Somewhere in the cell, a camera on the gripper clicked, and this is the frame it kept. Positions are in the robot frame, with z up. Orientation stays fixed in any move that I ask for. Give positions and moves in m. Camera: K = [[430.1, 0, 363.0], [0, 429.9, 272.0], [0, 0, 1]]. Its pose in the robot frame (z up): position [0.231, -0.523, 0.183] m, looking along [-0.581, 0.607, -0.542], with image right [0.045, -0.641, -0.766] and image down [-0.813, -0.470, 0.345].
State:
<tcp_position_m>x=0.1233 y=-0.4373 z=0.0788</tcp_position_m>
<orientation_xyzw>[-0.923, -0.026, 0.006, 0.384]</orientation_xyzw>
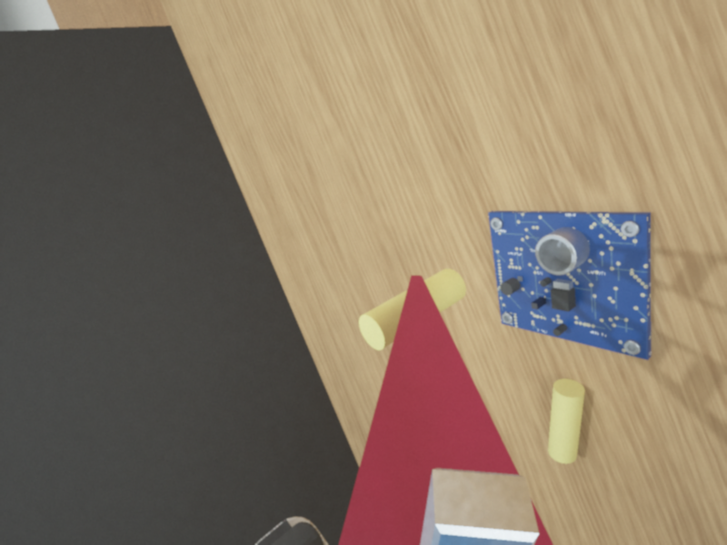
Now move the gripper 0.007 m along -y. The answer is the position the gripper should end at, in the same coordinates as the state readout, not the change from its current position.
x=0.1233 y=-0.4443 z=0.0788
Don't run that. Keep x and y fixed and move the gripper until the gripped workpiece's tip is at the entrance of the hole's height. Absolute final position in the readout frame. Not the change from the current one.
x=0.1233 y=-0.4373 z=0.0353
